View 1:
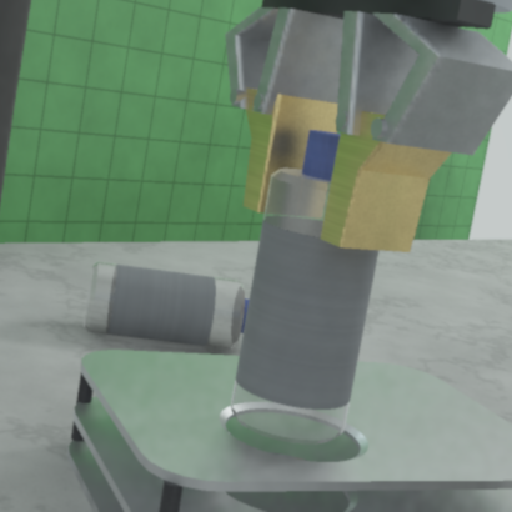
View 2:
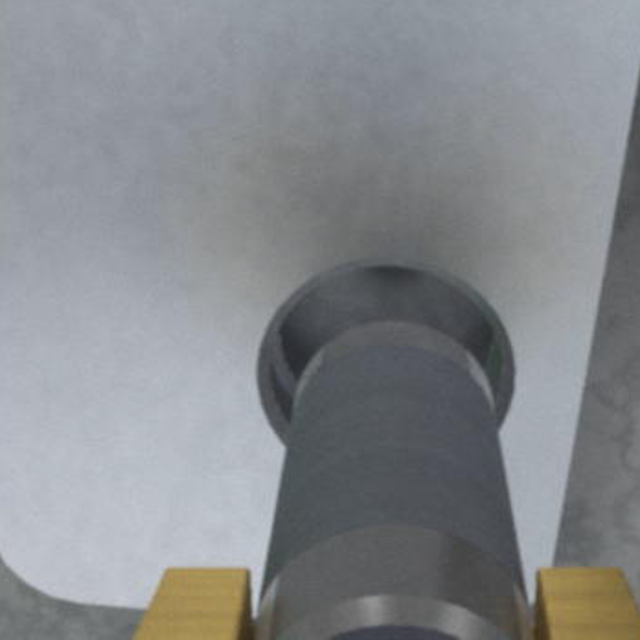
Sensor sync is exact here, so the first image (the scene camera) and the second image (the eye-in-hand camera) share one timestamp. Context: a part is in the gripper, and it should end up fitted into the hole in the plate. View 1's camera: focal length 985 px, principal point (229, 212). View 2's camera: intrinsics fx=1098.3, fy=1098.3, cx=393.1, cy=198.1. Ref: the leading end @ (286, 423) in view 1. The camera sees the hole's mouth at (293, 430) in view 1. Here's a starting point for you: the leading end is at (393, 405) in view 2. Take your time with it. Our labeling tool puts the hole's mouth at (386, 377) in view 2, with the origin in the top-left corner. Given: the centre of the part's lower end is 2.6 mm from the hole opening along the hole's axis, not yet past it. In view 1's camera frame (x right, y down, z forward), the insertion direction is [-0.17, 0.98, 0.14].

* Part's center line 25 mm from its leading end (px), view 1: (301, 338)
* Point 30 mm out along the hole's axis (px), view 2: (384, 477)
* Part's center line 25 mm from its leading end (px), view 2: (393, 491)
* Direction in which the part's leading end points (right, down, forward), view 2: [0.00, -0.31, 0.95]
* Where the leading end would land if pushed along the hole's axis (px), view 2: (393, 398)
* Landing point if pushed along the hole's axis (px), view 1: (284, 432)
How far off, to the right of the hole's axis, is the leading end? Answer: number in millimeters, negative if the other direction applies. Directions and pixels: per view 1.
-2.4
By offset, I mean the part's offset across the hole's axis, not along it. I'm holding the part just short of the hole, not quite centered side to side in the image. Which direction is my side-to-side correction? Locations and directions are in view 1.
Rightward.
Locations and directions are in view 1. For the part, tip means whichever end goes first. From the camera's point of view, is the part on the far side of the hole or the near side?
The near side
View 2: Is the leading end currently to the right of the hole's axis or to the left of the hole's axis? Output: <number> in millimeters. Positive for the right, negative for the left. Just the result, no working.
1.3
